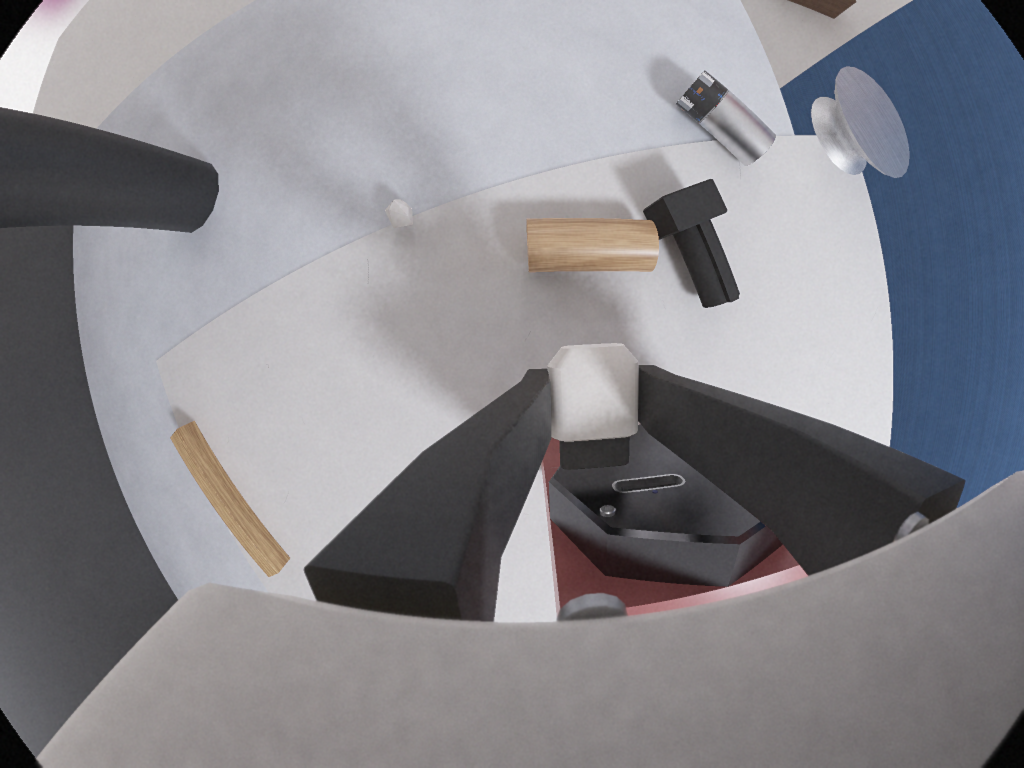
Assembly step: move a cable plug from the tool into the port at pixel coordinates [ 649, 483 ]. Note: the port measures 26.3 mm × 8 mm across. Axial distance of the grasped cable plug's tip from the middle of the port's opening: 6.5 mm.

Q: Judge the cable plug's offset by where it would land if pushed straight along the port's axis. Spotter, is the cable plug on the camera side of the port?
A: No
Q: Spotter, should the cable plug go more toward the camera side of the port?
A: Yes
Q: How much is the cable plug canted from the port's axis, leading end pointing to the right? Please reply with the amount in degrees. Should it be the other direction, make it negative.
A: 0
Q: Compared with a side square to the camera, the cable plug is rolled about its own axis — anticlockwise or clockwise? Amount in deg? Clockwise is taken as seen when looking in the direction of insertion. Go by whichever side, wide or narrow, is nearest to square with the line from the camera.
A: anticlockwise, 9°
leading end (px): (594, 463)
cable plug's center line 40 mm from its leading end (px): (593, 357)
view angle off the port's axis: 62°
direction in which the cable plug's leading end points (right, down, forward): [0.08, 0.97, 0.22]
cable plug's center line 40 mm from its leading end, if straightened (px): (593, 357)
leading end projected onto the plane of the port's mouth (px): (594, 479)
